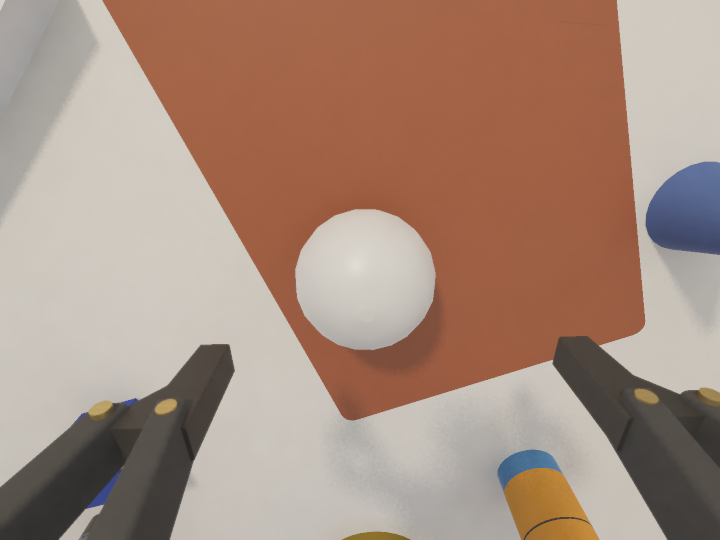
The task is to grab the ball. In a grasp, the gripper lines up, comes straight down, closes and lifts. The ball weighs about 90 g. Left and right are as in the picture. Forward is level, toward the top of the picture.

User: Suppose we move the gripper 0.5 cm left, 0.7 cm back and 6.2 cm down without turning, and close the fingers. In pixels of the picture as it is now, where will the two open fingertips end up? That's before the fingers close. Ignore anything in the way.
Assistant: (263, 287) and (475, 283)

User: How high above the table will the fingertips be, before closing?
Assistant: 3.7 cm

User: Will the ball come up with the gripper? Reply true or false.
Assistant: true

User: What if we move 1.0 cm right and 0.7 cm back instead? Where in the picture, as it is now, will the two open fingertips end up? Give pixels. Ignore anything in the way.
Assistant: (265, 374) and (580, 367)

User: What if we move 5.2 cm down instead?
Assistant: (268, 283) and (496, 278)

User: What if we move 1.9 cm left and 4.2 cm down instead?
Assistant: (217, 293) and (459, 288)

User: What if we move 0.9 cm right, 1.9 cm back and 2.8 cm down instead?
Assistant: (283, 352) and (532, 346)

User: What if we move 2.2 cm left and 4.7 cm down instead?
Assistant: (213, 287) and (448, 282)

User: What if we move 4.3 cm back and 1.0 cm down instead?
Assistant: (256, 433) and (517, 428)

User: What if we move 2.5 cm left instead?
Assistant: (150, 358) and (473, 351)

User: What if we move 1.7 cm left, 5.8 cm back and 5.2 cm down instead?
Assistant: (247, 386) and (445, 381)
